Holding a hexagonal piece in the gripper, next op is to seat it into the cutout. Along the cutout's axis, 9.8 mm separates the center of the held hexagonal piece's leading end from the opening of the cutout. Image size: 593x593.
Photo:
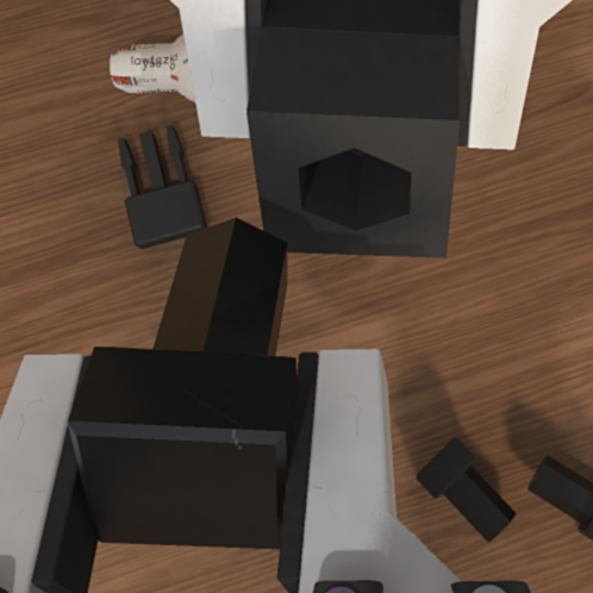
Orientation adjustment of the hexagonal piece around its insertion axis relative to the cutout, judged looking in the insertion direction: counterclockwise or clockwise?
counterclockwise
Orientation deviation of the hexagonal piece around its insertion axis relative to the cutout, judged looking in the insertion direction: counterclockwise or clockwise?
clockwise
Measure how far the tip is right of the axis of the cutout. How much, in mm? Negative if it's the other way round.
-15.3
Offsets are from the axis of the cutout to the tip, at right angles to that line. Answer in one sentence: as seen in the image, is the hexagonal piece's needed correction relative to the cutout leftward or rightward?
Its needed correction is rightward.
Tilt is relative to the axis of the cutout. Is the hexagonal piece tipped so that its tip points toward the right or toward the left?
Its tip points toward the right.
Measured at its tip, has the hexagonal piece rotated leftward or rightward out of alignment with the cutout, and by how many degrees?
Rightward, 2°
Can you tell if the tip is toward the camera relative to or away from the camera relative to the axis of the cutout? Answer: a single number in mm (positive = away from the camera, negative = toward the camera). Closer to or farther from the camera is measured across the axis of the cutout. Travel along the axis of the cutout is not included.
+6.7
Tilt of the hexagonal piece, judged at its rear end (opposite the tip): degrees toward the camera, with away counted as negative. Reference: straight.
11°
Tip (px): (238, 259)
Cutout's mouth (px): (355, 191)
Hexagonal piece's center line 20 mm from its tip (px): (213, 367)
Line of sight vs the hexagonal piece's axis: 44°
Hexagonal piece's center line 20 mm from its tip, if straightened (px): (217, 384)
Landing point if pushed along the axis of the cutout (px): (247, 207)
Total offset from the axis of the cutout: 16.7 mm
